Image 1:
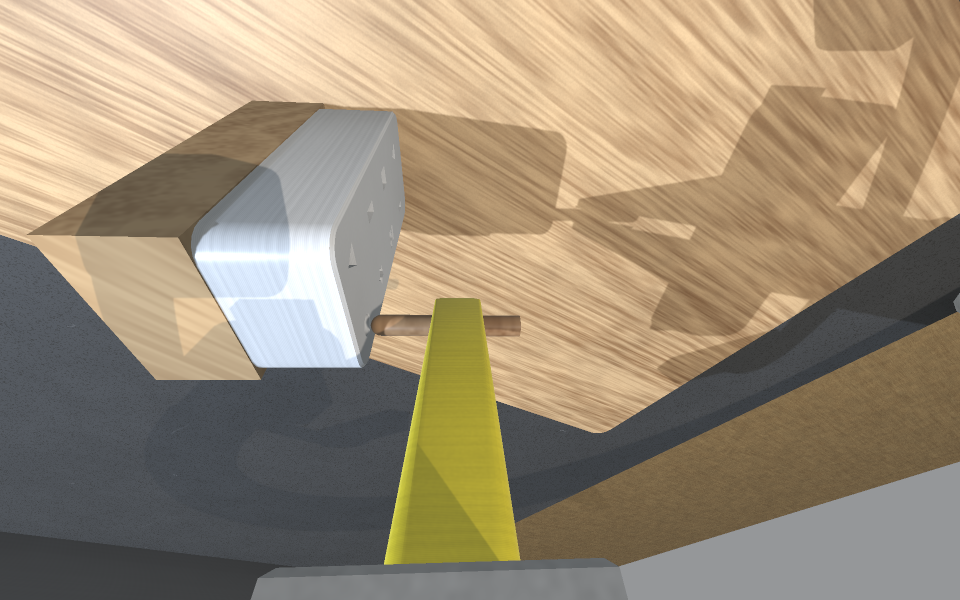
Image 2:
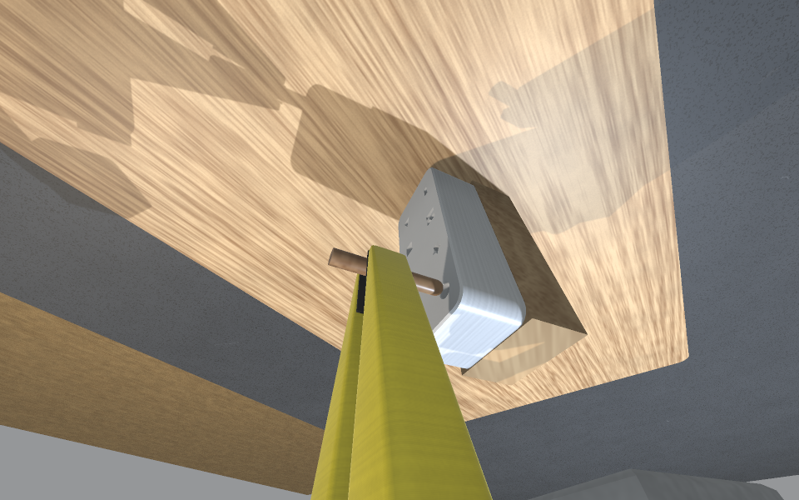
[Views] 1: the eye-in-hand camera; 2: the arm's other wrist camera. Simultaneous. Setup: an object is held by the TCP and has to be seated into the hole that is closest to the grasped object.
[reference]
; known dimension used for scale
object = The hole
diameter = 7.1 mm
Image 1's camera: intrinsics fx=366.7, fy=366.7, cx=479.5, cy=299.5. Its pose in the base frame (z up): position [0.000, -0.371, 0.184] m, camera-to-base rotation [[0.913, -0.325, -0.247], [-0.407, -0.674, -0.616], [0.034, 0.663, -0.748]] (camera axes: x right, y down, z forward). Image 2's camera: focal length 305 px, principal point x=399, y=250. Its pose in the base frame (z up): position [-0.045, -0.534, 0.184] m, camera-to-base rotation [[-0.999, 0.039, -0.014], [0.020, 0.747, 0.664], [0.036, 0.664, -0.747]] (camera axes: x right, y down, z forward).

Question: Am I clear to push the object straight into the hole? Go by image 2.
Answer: Yes. It's lined up and straight, so push it straight in.
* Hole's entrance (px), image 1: x=367, y=324
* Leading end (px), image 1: x=371, y=325
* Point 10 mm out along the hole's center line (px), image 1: x=398, y=325
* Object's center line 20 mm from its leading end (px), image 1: x=433, y=325
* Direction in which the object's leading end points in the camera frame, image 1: [-1.00, -0.01, -0.05]
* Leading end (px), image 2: x=442, y=289
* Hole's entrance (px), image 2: x=444, y=290
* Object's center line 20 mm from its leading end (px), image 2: x=399, y=276
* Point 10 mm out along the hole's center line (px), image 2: x=423, y=283
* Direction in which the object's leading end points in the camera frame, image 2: [0.90, 0.30, 0.31]
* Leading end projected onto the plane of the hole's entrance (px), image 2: x=444, y=290
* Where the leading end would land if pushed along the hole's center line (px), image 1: x=367, y=325
